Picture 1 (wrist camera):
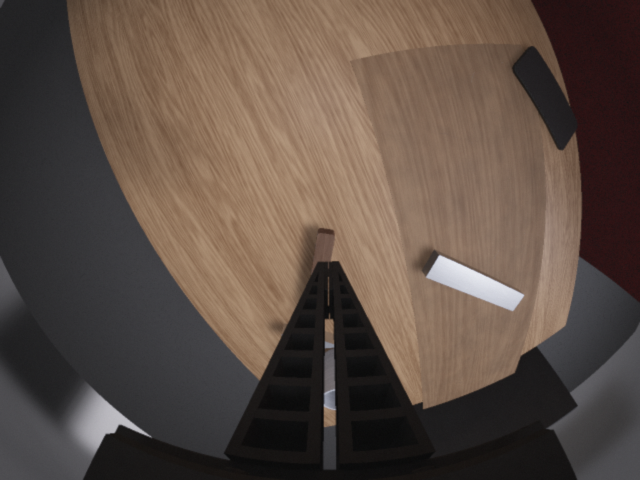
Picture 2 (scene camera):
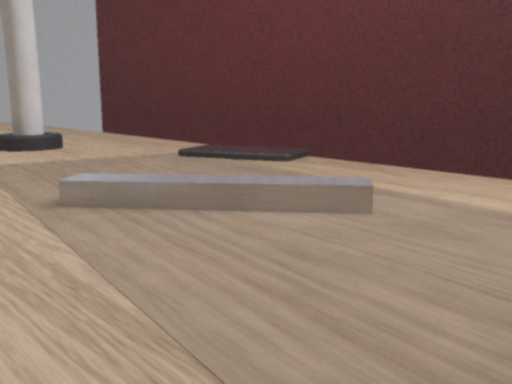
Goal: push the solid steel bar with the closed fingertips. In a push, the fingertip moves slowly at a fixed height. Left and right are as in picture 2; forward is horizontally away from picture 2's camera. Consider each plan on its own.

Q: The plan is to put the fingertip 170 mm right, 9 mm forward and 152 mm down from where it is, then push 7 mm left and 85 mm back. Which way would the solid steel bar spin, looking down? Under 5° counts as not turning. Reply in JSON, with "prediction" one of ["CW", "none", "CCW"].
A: {"prediction": "CCW"}

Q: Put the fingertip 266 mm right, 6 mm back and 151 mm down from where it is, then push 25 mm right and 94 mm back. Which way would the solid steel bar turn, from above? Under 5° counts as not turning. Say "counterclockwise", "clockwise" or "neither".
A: clockwise
